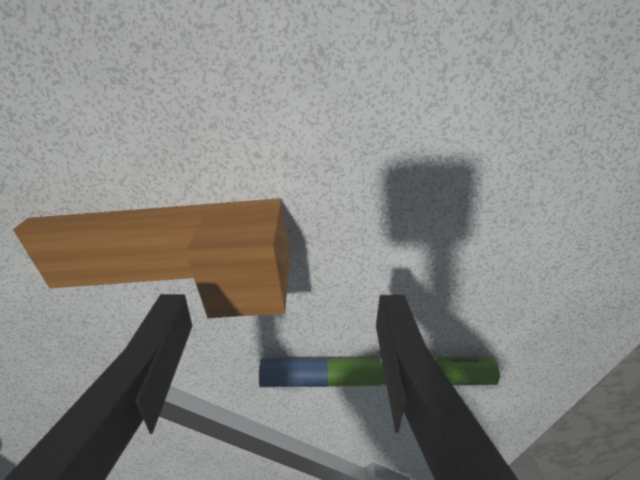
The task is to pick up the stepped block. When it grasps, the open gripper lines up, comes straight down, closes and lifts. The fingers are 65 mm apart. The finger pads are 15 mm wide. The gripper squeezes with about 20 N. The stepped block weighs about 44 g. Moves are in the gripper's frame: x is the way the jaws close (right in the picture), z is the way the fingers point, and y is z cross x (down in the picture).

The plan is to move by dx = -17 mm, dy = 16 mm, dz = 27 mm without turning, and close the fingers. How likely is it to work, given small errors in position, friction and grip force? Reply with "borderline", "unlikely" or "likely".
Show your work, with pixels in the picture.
Open fingertips: [173, 292] and [325, 292]
Their height above the table: 29 mm
Way in: clear.
The fingers overlap it by 9 mm from their tips.
Width at the pads: 33 mm
Once gripped, the pads press on it head-on.
Weight: about 44 g
Center of mass: [194, 252], 27 mm horizontally from the middle of where it's gripped
The pads can hold that.
Answer: likely

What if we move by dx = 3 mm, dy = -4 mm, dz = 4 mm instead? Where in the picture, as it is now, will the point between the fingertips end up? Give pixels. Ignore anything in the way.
[291, 294]

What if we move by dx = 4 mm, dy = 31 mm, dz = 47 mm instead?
[300, 289]
